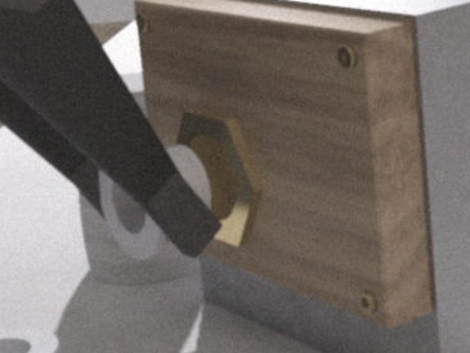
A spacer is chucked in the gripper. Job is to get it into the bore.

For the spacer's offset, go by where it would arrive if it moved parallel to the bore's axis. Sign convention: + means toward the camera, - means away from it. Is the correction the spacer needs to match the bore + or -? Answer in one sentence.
The correction is -.
